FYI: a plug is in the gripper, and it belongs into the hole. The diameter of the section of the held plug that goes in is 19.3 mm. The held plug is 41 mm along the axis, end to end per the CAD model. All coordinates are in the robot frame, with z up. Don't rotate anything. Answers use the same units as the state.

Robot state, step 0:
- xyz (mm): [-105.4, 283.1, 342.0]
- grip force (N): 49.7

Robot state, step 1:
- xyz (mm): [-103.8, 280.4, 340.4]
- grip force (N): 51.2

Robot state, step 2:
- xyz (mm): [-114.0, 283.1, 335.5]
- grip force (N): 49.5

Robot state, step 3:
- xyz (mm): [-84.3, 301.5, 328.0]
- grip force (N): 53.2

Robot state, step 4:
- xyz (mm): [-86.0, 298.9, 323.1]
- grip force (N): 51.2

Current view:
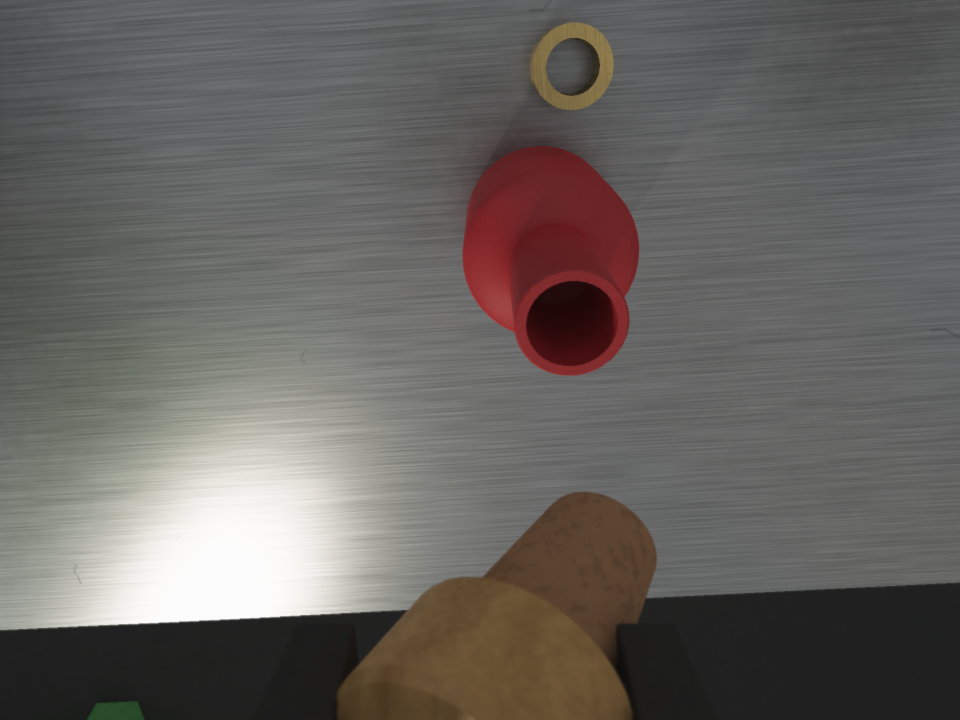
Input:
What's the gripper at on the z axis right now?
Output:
323.1
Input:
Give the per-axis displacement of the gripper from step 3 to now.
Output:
[-1.7, -2.6, -4.9]
